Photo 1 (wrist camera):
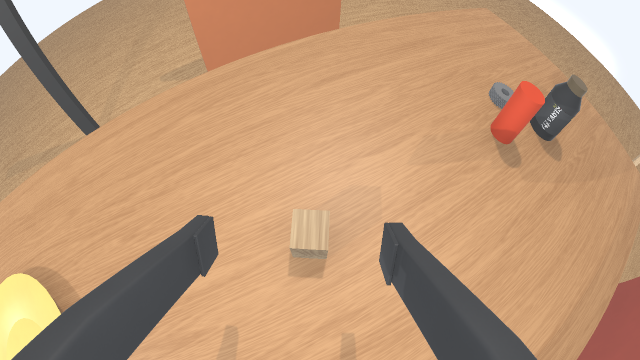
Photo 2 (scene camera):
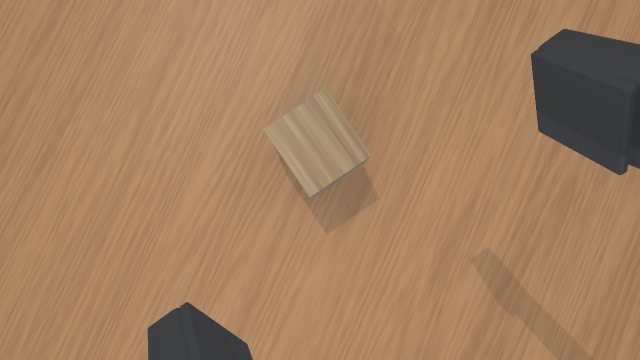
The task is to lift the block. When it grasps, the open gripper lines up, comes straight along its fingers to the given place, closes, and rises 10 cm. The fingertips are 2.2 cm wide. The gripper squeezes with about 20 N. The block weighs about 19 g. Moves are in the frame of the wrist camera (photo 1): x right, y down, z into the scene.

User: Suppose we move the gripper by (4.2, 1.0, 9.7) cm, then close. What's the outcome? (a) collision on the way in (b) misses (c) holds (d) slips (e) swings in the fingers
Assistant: a

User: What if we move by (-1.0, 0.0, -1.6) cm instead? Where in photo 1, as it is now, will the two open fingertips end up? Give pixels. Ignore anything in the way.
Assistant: (184, 241) and (367, 251)

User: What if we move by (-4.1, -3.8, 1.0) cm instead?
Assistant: (158, 163) and (298, 165)

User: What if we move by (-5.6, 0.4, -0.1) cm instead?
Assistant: (131, 236) and (268, 250)

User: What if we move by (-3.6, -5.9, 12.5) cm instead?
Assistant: (228, 148) and (314, 150)

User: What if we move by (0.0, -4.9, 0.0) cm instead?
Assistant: (215, 138) and (382, 142)

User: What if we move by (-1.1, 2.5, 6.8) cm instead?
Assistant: (236, 250) and (345, 255)

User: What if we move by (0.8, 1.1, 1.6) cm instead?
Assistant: (241, 250) and (388, 254)

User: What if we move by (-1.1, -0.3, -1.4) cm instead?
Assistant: (183, 232) and (363, 242)
